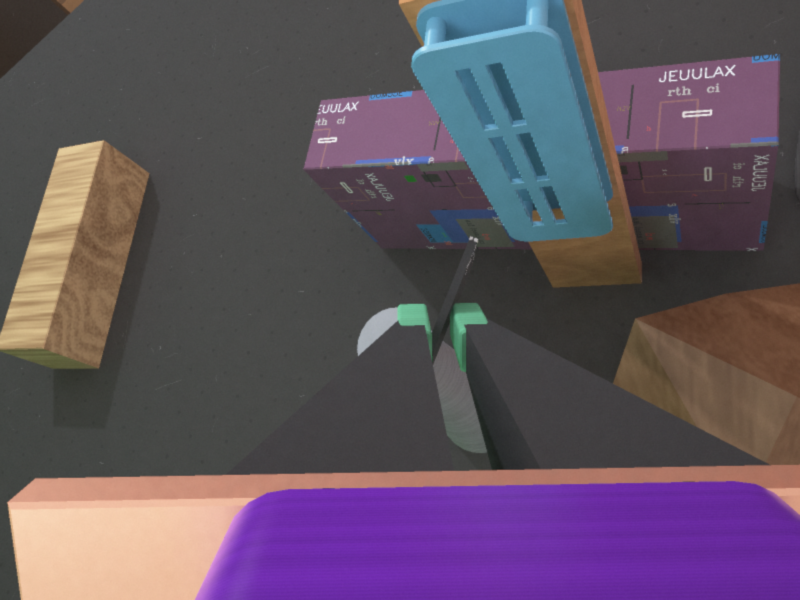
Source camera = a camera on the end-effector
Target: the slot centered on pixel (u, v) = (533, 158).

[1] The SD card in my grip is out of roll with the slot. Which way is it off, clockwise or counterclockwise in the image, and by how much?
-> Clockwise, by 22°.
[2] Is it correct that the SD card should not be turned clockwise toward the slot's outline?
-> Yes
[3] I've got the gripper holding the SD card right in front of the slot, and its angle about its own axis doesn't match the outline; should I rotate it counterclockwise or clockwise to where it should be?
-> Rotate it 22° counterclockwise.
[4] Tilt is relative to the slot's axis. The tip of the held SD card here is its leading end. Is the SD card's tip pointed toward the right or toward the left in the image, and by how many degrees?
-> Toward the right, 17°
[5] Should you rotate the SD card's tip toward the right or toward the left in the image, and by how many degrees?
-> Toward the left, 17°
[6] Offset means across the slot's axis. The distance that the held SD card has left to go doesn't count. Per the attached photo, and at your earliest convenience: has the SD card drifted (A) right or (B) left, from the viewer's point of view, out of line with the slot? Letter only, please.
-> B
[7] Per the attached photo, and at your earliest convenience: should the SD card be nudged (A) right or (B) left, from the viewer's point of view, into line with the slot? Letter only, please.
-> A
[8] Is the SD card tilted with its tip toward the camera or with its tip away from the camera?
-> It's tilted 4° with its tip toward the camera.
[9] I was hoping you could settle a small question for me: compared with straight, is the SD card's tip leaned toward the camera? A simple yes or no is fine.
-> Yes
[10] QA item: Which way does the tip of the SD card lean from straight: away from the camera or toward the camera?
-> The tip leans 4° toward the camera.
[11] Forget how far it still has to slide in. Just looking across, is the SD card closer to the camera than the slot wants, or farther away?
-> closer
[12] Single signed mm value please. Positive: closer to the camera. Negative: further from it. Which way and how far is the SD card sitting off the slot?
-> 2.2
